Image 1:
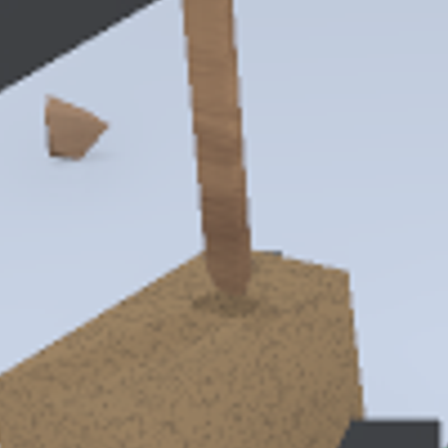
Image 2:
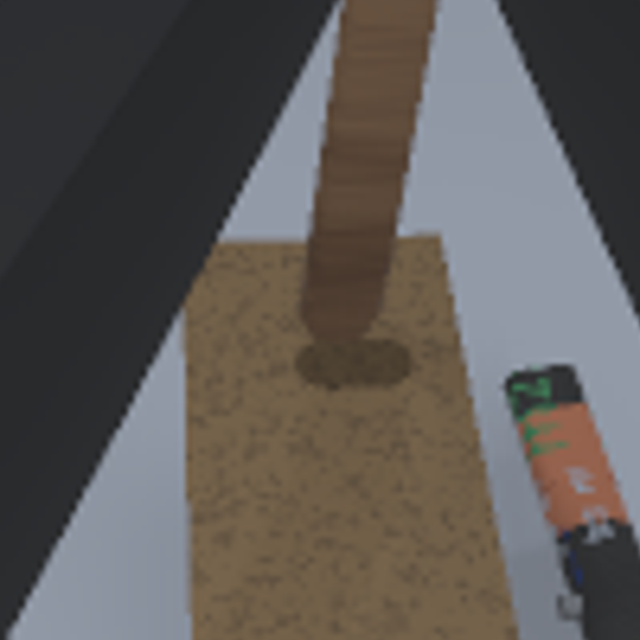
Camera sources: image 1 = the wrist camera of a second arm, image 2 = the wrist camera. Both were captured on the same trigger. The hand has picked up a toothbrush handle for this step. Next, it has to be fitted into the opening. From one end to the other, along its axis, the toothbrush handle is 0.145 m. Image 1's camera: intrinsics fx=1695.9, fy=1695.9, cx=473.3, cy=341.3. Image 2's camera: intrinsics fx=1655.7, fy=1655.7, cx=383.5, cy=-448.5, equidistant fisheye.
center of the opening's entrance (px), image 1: (226, 304)
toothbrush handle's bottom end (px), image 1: (231, 290)
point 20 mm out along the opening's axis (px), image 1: (209, 196)
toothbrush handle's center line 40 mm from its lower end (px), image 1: (212, 71)
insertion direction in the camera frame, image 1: [0.07, 0.88, 0.47]
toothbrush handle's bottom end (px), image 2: (335, 335)
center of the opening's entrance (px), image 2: (354, 363)
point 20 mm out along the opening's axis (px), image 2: (360, 233)
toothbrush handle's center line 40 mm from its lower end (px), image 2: (382, 50)
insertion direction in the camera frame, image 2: [-0.04, 0.93, 0.36]
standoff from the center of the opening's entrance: 1 mm
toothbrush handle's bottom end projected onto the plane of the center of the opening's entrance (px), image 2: (335, 339)
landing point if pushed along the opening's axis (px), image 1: (231, 294)

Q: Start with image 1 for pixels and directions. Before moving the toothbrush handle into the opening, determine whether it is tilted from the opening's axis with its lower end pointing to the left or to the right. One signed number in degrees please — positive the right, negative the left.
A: -4

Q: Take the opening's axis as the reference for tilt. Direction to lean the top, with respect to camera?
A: Away from the camera.

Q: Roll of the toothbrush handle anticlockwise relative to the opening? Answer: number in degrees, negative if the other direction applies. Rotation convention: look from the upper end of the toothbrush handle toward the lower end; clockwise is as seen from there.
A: 5

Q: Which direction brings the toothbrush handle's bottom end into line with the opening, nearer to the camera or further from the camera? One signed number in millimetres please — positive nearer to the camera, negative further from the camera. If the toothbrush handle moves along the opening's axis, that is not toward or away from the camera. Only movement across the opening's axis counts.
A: 4

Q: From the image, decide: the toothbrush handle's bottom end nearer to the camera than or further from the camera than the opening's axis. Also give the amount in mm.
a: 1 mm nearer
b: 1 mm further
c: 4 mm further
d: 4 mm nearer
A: c

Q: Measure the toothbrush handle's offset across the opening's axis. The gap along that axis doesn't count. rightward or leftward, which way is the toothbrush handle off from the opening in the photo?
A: rightward

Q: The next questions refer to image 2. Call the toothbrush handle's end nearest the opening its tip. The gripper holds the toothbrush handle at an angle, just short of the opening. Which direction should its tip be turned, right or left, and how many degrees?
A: Right, 5 degrees

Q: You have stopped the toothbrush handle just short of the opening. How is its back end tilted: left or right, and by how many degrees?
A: Right, 5°
